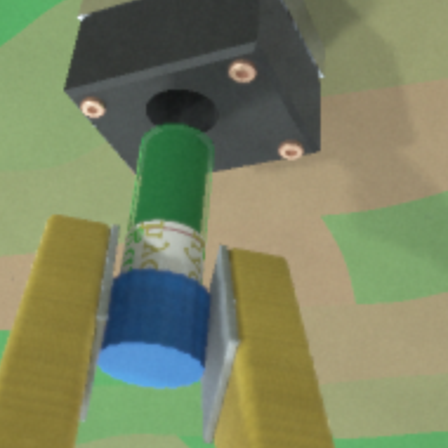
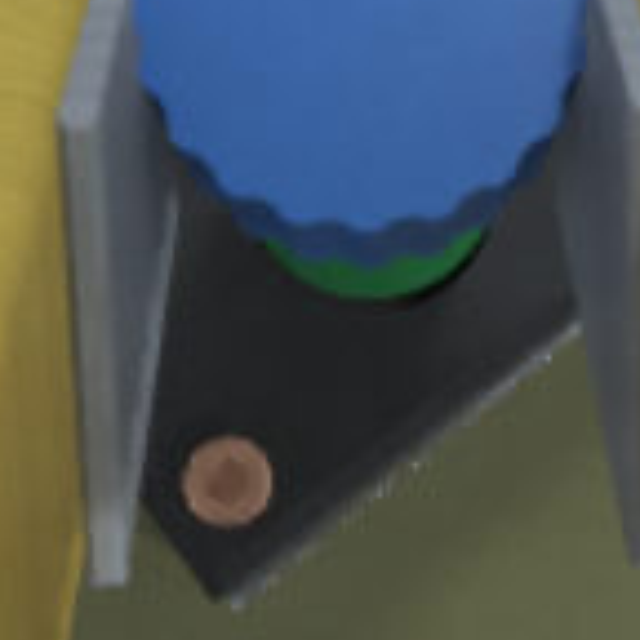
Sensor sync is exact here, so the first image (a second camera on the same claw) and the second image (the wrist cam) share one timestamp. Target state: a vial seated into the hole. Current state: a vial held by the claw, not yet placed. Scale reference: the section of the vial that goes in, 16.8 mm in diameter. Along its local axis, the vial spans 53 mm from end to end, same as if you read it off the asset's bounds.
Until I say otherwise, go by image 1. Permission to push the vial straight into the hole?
Yes. It's lined up and straight, so slide it straight in.
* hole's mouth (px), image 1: (182, 113)
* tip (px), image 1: (178, 143)
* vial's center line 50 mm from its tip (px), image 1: (151, 353)
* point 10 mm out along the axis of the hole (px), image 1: (177, 147)
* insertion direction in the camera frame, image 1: [0.11, -0.76, 0.64]
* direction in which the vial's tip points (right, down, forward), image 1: [0.11, -0.76, 0.64]
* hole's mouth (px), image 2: (371, 186)
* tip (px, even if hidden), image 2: (370, 169)
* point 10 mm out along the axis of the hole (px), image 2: (370, 164)
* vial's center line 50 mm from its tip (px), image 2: (361, 9)
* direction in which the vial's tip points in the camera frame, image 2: [-0.01, 0.30, 0.95]
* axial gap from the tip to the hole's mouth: 9.2 mm
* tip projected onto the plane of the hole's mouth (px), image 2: (371, 189)
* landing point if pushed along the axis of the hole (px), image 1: (182, 112)
